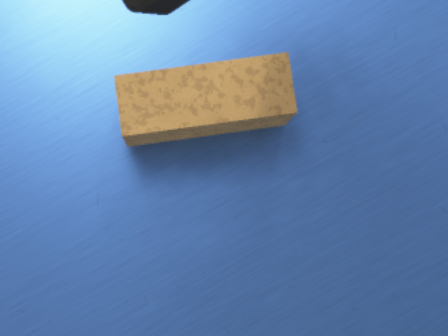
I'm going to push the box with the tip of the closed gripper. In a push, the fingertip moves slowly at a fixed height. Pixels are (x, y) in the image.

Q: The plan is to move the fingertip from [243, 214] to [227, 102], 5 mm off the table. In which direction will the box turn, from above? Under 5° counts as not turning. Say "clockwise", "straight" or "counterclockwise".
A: counterclockwise
